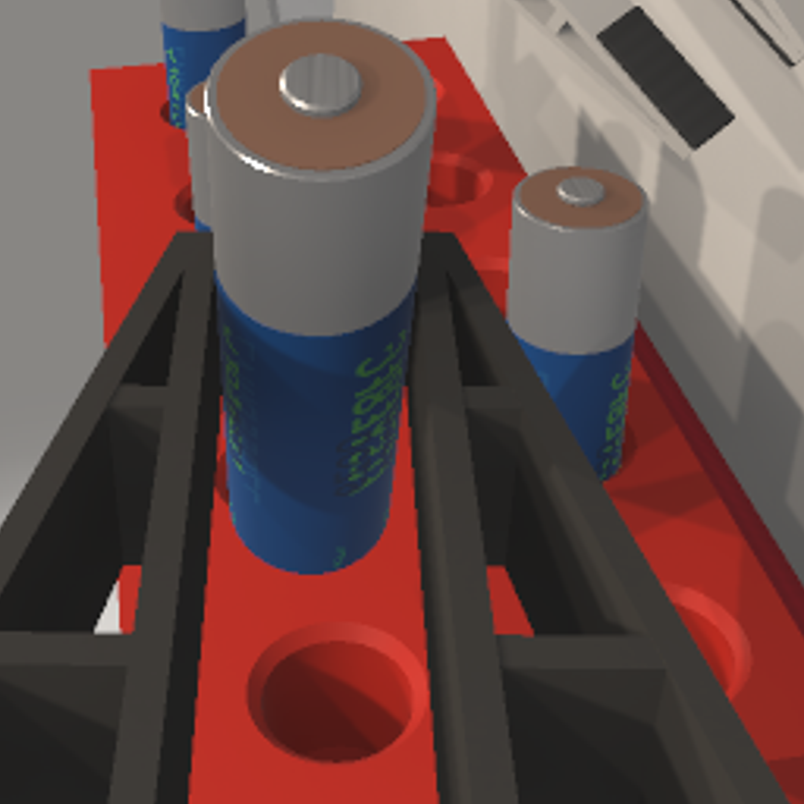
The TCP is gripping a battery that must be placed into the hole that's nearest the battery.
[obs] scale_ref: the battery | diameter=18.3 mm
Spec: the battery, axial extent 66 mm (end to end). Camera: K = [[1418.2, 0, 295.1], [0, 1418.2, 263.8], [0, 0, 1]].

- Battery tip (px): (309, 503)
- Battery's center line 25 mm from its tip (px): (313, 379)
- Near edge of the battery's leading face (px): (310, 576)
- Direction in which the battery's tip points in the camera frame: [-0.01, 0.63, 0.78]
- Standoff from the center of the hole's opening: 30 mm
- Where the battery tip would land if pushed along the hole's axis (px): (317, 682)

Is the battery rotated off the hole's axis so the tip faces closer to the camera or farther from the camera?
Farther

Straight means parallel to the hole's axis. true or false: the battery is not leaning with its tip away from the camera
false

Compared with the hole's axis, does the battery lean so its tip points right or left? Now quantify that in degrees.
2° left

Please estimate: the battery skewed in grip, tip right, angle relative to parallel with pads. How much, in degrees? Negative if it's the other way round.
-1

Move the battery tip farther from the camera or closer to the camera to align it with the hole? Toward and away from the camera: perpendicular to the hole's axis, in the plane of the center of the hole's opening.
Closer

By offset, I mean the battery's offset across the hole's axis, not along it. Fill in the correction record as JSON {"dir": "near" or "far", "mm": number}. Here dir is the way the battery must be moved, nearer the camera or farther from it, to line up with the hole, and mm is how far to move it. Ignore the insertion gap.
{"dir": "near", "mm": 1}
